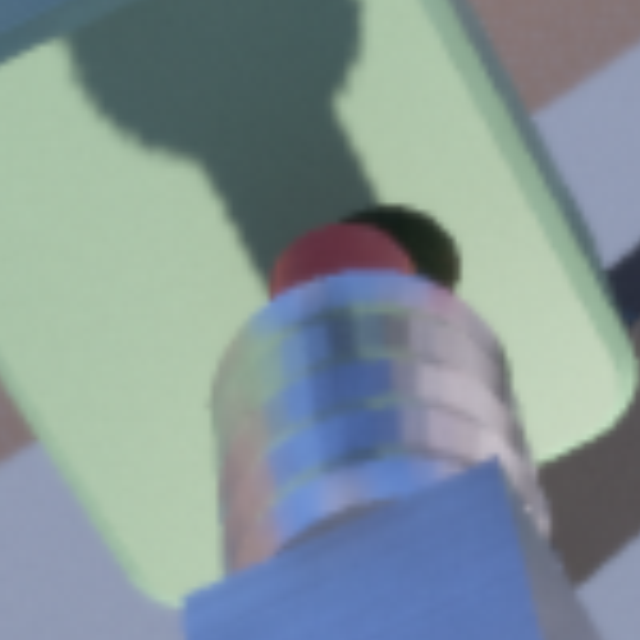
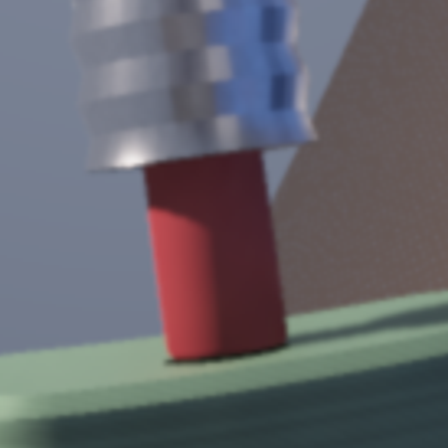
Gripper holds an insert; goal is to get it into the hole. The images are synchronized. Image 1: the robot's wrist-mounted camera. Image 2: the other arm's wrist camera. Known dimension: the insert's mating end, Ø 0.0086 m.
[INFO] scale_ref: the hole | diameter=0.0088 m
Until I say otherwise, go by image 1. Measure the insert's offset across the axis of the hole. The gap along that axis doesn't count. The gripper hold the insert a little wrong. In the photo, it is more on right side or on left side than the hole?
Left side

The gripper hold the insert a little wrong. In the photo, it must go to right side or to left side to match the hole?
Right side

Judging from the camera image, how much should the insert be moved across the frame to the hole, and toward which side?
2.7 mm toward the right
